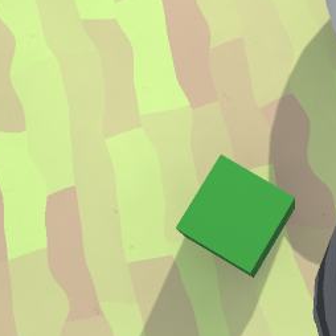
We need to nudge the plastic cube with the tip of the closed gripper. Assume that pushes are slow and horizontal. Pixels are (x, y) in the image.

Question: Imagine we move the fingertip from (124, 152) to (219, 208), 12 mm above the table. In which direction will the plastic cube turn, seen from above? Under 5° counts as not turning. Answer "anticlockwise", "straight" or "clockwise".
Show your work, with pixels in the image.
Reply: In the image, it goes mostly right.
The center of mass is at (237, 217).
The push's line passes through the center of mass.
Pushing right, through the center of mass, slides it with almost no turn.
Answer: straight
